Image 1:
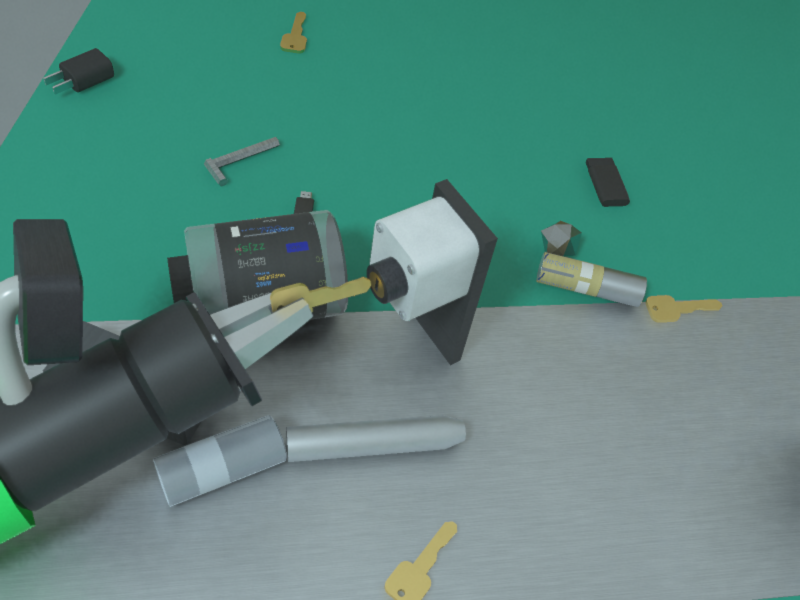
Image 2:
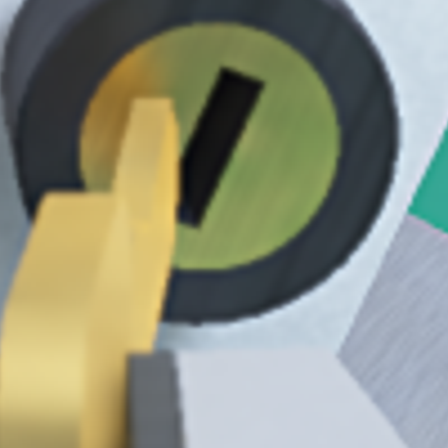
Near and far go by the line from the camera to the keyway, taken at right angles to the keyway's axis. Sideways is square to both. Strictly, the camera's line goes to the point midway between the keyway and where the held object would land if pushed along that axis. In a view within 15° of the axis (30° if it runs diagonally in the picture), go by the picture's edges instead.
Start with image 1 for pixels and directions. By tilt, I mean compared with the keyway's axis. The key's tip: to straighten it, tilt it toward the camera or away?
Away, by 9°.
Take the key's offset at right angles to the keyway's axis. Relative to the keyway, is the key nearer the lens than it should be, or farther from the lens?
Farther
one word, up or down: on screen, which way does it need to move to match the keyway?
down
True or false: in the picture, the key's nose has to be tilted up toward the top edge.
True
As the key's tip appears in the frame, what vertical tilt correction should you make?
Tip tilted up
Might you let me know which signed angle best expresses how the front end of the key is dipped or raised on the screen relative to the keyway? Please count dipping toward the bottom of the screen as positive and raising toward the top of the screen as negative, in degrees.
+7°
